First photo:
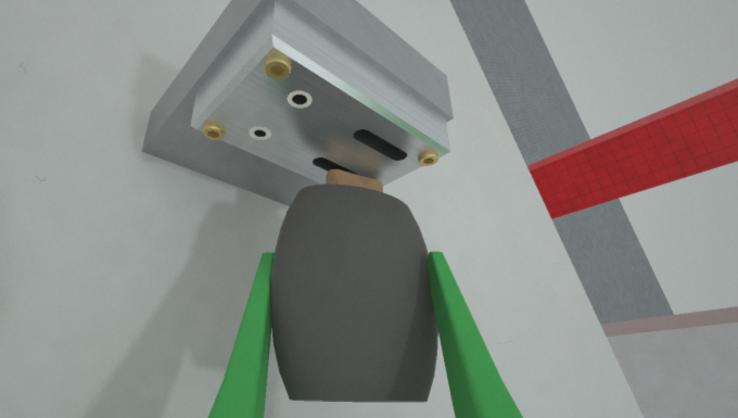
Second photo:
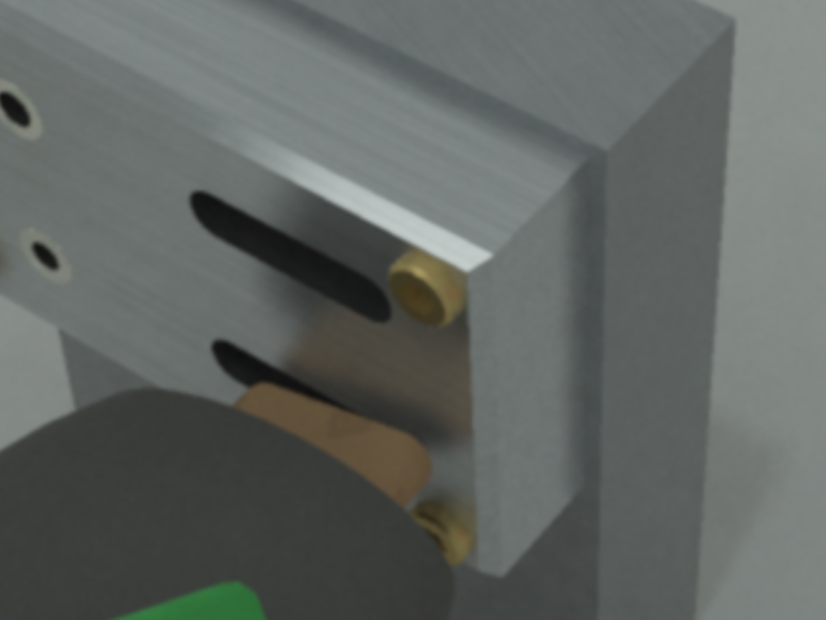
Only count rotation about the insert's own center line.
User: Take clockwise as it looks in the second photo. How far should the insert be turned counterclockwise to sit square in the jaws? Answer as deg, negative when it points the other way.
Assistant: +26.3
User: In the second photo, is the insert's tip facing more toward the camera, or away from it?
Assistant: away
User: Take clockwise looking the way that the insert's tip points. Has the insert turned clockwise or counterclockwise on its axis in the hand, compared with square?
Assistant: clockwise
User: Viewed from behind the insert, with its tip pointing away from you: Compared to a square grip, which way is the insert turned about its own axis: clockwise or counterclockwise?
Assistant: clockwise
